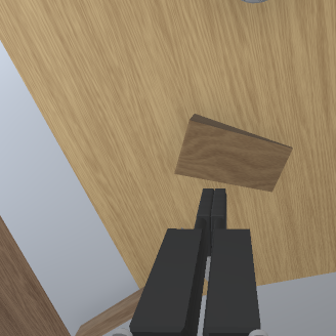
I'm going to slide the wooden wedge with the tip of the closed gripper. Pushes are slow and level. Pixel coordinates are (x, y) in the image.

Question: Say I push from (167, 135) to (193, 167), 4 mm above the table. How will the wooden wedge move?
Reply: It slides, and turns counterclockwise by about 25° (seen from above).
